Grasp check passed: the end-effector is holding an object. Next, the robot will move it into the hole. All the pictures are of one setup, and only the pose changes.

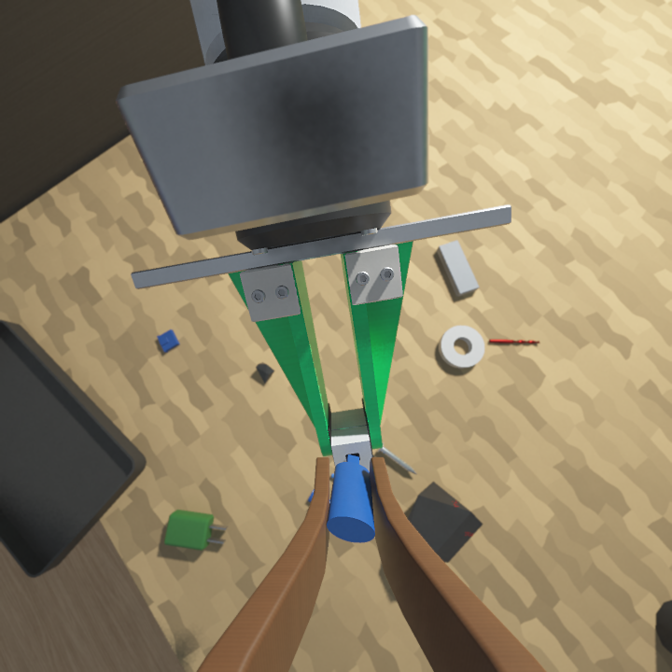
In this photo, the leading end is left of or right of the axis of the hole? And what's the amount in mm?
0 mm
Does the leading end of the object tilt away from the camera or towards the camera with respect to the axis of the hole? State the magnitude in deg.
away, 11 degrees
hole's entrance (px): [352, 457]
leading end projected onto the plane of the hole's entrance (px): [352, 457]

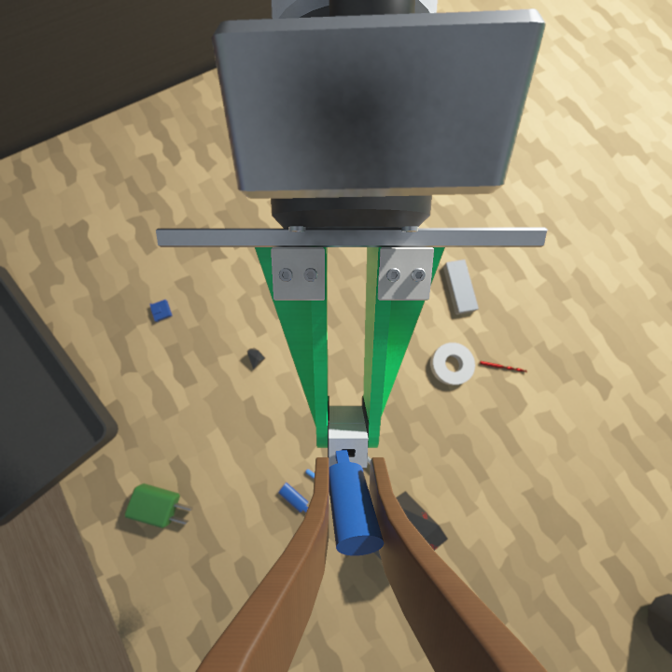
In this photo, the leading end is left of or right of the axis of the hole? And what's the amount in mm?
left, 3 mm
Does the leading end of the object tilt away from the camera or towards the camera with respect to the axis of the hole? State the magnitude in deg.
0 degrees
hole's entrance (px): [348, 453]
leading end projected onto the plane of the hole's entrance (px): [341, 452]

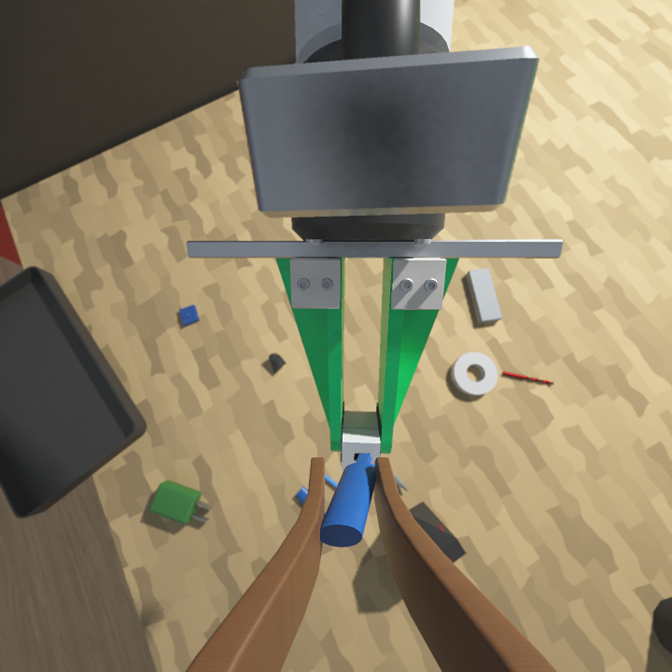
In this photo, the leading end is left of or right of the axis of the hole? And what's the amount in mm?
right, 2 mm
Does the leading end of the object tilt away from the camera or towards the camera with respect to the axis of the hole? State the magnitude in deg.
away, 4 degrees
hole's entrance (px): [360, 457]
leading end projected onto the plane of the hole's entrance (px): [365, 451]

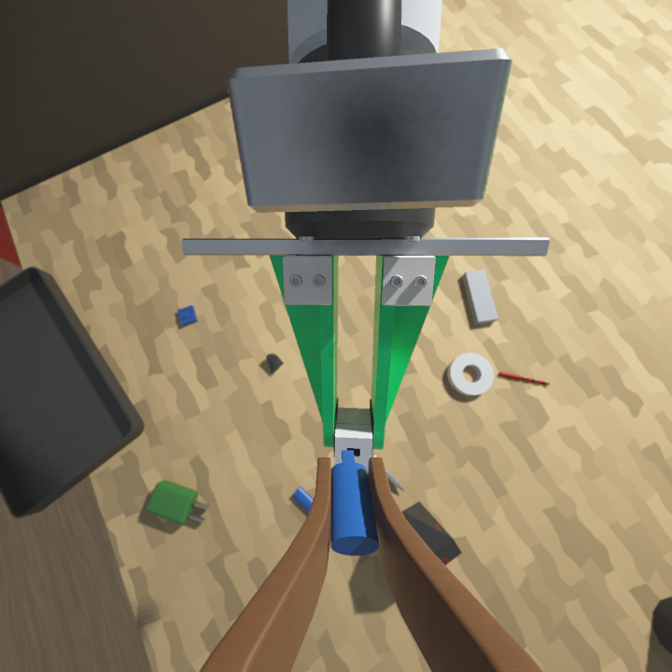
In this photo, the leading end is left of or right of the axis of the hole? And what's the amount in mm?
left, 2 mm
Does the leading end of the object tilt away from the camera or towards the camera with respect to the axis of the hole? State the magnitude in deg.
towards, 2 degrees
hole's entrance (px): [353, 452]
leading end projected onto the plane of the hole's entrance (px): [347, 446]

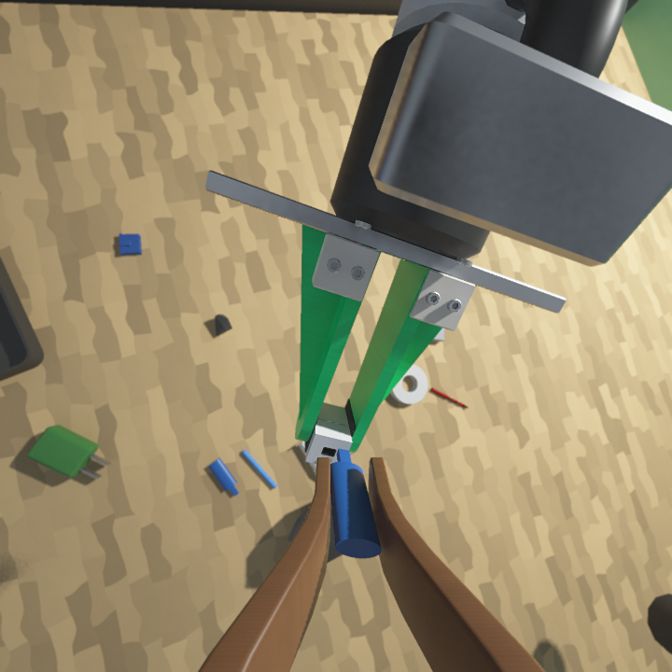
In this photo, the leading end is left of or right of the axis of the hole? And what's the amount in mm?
right, 6 mm
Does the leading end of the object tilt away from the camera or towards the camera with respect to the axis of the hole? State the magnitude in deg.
0 degrees
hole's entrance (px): [328, 452]
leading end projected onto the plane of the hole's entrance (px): [342, 450]

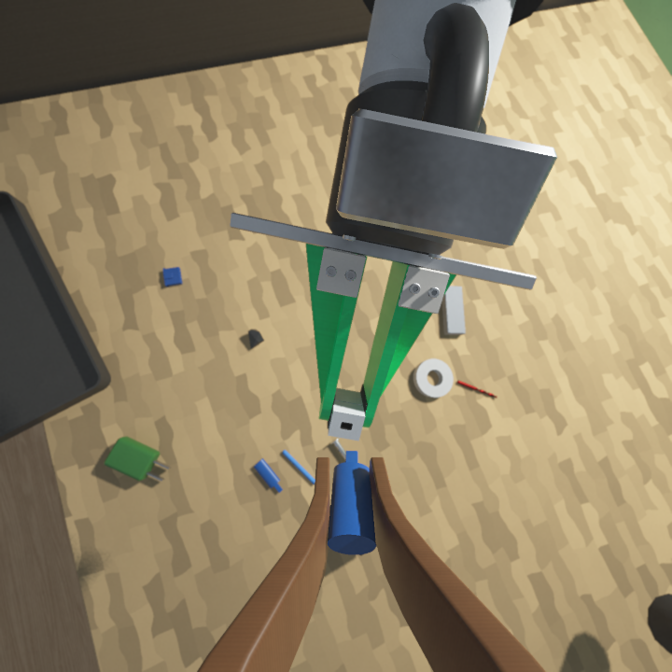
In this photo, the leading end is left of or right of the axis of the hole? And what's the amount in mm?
right, 1 mm
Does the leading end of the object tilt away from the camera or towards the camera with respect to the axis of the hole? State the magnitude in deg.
away, 1 degree
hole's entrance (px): [346, 426]
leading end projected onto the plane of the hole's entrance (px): [348, 419]

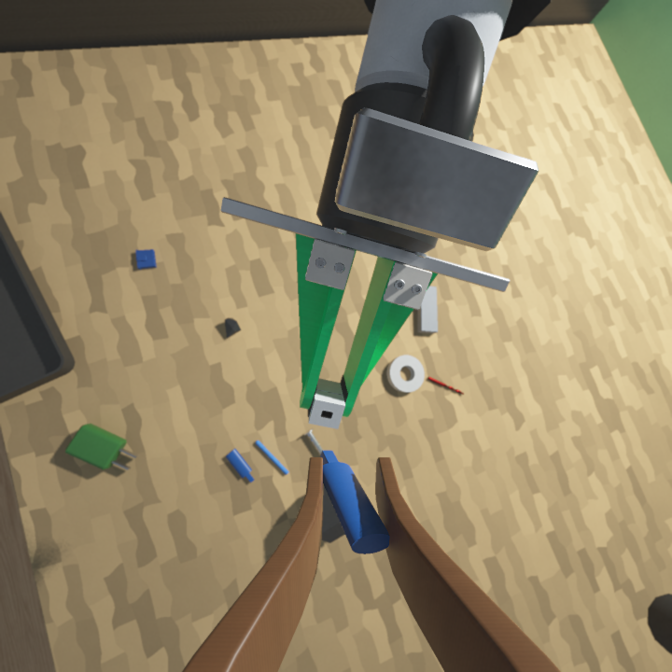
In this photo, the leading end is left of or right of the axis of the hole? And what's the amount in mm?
left, 2 mm
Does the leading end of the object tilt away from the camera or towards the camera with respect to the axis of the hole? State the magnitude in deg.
towards, 3 degrees
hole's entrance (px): [326, 414]
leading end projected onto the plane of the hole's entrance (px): [322, 411]

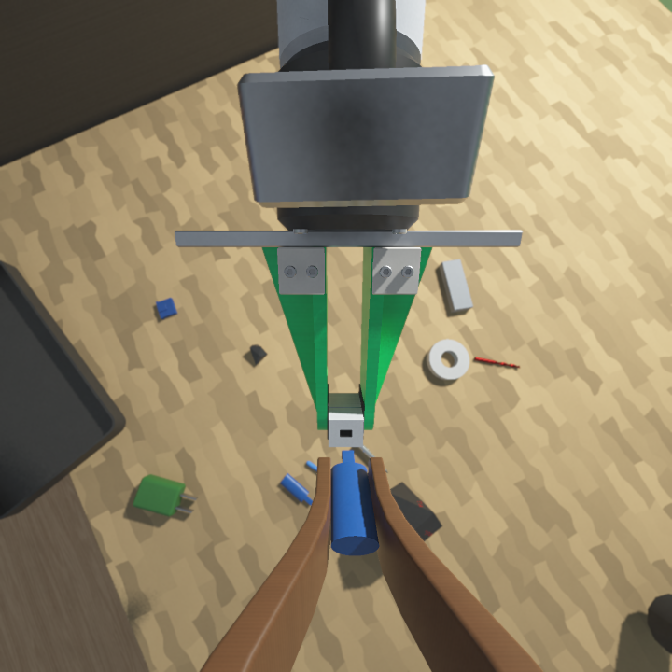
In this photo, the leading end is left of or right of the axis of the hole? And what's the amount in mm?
0 mm
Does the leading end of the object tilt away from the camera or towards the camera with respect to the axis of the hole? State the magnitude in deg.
0 degrees
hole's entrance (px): [346, 433]
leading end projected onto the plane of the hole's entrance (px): [346, 433]
